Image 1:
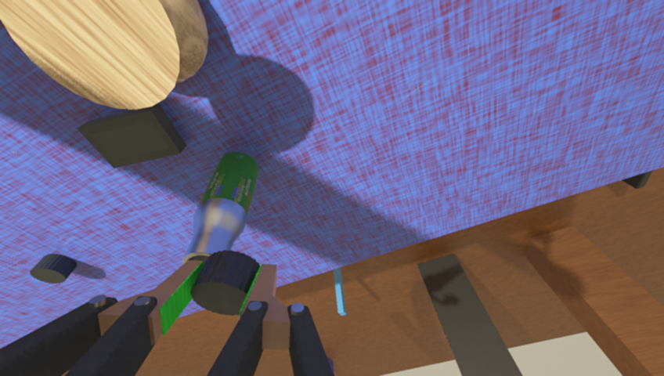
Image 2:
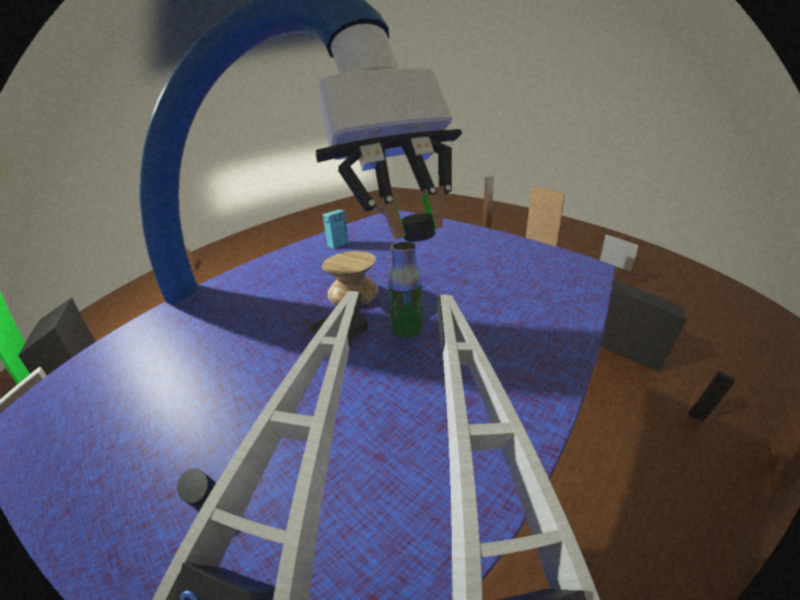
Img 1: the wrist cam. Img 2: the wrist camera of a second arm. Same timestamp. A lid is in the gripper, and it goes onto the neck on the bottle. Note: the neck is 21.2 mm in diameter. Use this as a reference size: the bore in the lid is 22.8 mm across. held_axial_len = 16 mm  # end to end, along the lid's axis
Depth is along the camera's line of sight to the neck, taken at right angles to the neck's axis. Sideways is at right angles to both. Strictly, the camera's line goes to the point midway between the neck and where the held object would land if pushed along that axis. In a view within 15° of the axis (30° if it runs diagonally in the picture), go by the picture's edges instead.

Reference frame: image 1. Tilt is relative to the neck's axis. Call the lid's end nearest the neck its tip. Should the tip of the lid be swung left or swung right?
It should be swung left.
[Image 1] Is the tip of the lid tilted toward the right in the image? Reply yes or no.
yes
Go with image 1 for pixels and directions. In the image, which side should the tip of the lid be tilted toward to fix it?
Left
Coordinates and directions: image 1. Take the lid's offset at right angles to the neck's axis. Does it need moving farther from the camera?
Yes.
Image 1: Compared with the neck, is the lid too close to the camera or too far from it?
Too close
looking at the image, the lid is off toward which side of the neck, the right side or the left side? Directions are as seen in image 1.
the right side
